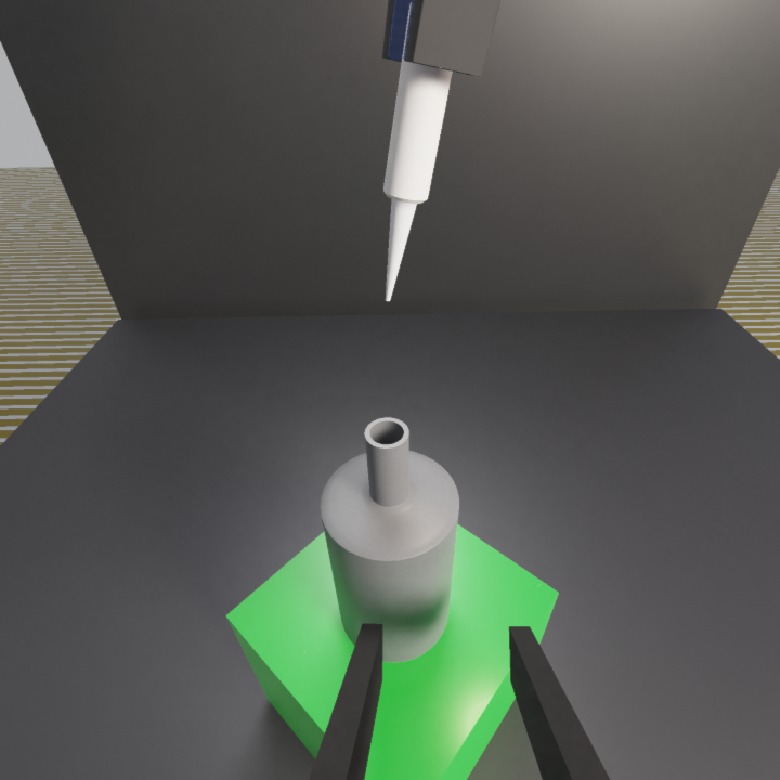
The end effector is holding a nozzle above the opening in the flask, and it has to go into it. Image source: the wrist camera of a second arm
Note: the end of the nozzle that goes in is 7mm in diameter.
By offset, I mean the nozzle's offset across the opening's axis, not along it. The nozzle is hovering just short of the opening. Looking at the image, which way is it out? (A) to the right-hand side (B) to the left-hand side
A
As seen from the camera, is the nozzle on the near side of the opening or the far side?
far
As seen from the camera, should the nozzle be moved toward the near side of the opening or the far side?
near
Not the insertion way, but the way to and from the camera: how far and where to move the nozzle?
10.2 mm closer to the camera
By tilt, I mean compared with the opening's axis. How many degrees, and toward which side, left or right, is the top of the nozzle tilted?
11 degrees, right
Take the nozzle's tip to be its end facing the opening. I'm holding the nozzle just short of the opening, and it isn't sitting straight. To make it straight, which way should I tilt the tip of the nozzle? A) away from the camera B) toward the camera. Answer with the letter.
A
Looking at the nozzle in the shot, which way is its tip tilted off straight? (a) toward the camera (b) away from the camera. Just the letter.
a
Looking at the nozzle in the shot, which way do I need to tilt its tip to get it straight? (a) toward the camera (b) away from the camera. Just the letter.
b
